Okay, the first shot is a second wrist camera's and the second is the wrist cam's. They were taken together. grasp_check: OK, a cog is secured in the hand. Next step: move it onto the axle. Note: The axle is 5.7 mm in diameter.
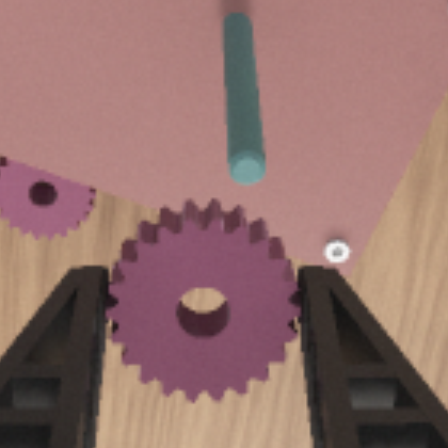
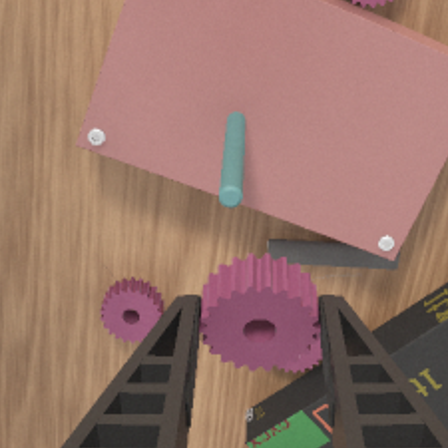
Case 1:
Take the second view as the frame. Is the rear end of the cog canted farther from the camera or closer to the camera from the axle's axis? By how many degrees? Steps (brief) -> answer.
If it were straight, the cog would be seen about 30° from end-on
It's seen about 43° from end-on
Its rear end leans 43 - 30 = 13° farther from the camera, so its leading end points closer to the camera
Answer: Farther, 13 deg
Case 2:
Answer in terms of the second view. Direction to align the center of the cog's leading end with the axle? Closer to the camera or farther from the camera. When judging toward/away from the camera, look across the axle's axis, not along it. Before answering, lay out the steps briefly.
The second view: leading end at [259, 297], axle at [230, 198]
The first view: leading end at [202, 288], axle at [247, 170]
Let g be the gap along the axis, d the offset away from the second view's camera, and s the offset to the right in the second view
s ≈ 6.9 mm
In the second view it looks 18.8 mm out along the axis: 0.39 g + 0.92 d - 0.04 s = 18.8
In the first view it looks 13.9 mm out along the axis: 0.46 g - 0.88 d - 0.1 s = 13.9
Solving: g = 39.4 mm, d = 4.0 mm
Answer: Closer
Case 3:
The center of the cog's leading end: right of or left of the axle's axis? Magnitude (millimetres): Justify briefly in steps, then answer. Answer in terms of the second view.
Leading end at [259, 297], axle at [230, 198]
Gap along the axis ≈ 39.9 mm
Pushed straight on, it lands at [259, 214]
Its miss has a component of 29.3 px right
Scale that way ≈ 4.24 px/mm
Offset = 29.3 / 4.24 = 6.9 mm
Answer: Right, 6.9 mm
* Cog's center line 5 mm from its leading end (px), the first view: [203, 301]
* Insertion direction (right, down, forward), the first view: [0.00, -0.53, 0.85]
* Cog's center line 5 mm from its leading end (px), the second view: [259, 315]
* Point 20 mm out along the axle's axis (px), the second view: [227, 234]
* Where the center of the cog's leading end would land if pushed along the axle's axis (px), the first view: [202, 145]
